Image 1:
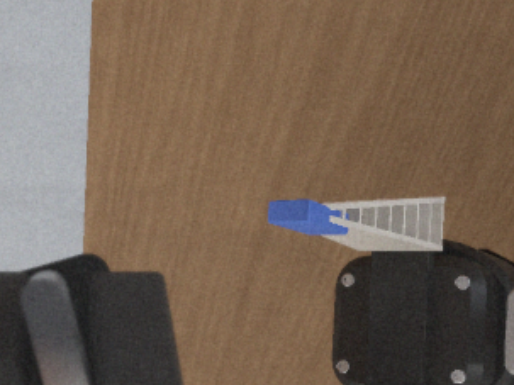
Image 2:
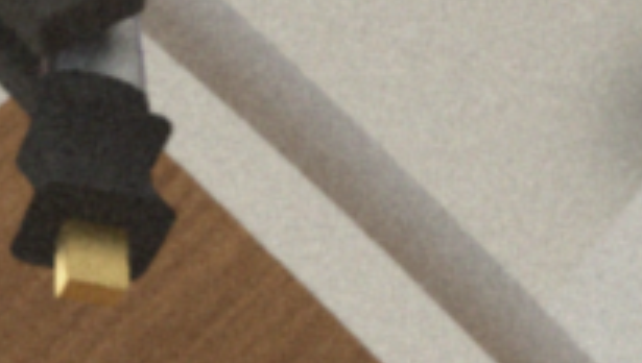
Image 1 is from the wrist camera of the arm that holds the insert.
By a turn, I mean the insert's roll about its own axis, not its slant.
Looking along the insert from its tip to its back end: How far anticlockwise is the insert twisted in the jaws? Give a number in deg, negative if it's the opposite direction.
-16
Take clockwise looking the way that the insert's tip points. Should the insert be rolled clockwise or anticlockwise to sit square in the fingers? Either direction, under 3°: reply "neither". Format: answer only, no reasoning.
clockwise
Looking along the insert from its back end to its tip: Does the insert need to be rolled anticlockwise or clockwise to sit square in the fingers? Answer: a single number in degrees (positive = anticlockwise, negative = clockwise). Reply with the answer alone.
-16
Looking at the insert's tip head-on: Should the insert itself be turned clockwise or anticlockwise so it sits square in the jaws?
anticlockwise
